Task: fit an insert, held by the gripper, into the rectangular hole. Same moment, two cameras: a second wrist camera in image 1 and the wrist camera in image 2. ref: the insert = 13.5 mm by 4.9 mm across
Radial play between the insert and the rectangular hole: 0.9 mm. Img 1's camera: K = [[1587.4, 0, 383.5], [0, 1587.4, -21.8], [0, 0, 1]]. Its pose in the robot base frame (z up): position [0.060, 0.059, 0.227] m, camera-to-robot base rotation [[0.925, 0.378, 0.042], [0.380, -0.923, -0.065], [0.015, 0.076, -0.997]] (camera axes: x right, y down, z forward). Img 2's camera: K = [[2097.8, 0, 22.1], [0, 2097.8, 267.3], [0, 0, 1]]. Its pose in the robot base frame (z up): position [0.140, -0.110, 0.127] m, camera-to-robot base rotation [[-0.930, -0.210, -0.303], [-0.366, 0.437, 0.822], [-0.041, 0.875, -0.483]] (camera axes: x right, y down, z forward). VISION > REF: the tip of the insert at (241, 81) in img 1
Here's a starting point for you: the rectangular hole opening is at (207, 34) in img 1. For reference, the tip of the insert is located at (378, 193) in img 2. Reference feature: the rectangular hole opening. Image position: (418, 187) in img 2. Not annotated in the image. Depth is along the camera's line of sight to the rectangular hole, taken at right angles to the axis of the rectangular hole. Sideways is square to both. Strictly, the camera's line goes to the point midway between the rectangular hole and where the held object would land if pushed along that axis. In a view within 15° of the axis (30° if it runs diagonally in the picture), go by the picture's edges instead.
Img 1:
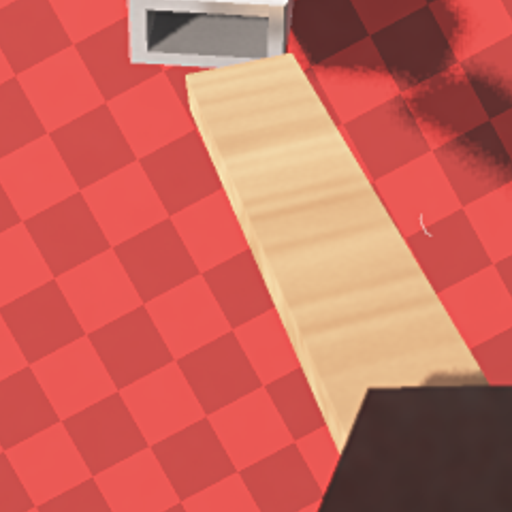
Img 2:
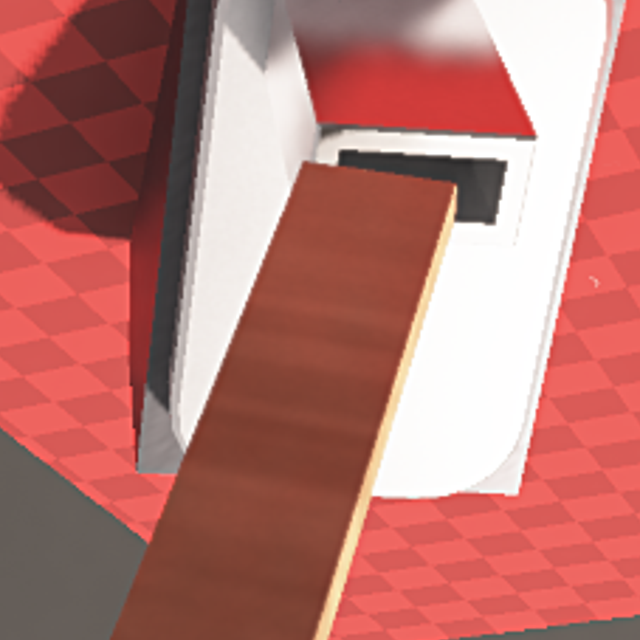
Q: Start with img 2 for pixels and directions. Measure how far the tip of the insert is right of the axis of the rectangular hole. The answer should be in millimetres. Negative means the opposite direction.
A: -3.6

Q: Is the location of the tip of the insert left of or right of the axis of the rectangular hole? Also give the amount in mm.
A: left, 3.6 mm

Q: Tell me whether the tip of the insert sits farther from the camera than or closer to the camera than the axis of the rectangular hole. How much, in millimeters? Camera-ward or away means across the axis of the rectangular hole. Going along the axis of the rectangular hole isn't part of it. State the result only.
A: closer, 4.0 mm

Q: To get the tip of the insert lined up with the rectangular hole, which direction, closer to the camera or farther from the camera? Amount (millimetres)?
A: farther, 4.0 mm

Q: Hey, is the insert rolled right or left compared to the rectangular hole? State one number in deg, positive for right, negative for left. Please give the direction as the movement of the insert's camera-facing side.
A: -6

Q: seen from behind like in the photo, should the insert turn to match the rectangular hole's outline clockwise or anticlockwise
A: clockwise

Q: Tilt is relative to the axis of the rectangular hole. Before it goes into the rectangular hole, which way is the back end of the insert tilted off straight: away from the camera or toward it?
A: The back end is tilted 5° away from the camera.

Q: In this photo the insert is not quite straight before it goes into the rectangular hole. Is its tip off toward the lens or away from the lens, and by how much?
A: Toward the lens, 5°

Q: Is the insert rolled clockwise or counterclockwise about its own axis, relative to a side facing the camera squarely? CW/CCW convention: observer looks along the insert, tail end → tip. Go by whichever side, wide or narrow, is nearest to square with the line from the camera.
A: counterclockwise

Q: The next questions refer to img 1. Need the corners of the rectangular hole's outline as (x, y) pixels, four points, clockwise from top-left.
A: (145, 9), (268, 17), (267, 59), (147, 51)

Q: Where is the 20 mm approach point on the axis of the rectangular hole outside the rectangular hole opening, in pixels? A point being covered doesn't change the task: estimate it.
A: (188, 140)

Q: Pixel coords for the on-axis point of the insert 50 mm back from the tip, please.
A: (357, 307)

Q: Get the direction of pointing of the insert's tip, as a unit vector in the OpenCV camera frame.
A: [-0.30, -0.38, 0.87]

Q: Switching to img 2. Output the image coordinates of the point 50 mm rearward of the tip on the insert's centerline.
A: (228, 617)

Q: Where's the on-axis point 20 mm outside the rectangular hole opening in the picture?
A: (456, 298)

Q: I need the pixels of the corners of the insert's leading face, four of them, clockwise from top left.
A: (302, 160), (456, 183), (453, 227), (302, 203)

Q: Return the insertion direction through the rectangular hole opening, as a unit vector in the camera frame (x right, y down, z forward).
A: [0.01, -0.49, 0.87]

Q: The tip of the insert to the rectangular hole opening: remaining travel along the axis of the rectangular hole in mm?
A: 6.1 mm

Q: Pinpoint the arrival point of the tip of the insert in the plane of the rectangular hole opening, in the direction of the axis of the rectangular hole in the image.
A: (368, 162)

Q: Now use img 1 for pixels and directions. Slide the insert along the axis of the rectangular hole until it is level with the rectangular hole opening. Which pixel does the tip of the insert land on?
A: (245, 50)
